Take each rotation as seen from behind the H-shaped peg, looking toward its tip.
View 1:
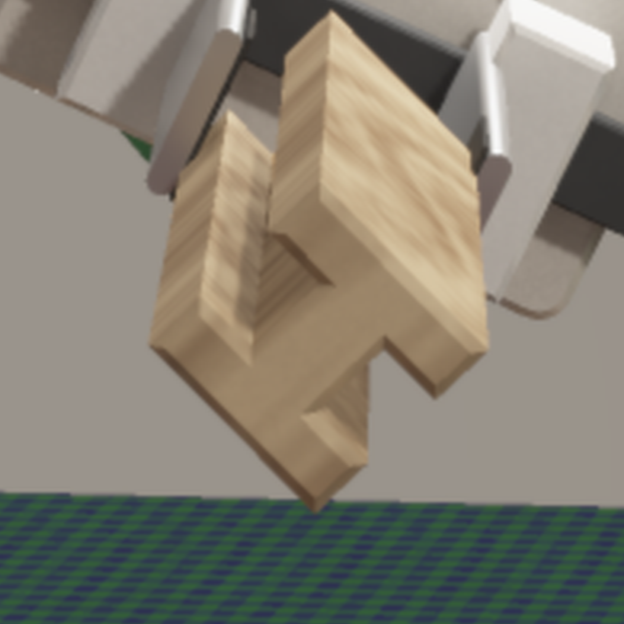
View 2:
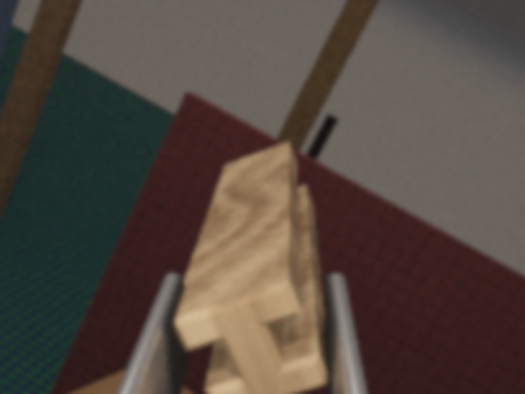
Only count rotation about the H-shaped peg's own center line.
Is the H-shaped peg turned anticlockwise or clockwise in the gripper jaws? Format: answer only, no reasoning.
anticlockwise
